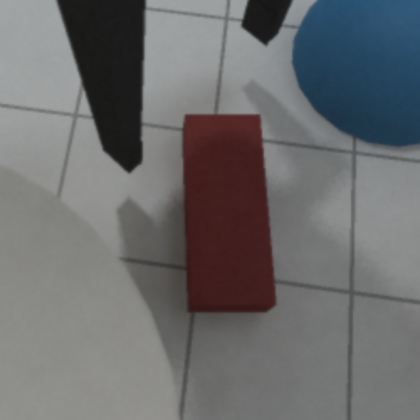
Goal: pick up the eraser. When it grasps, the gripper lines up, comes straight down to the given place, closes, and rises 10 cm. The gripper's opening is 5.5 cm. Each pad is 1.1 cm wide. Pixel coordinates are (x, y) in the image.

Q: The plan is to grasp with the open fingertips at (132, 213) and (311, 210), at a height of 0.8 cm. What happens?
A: It's held firmly, and lifts cleanly.
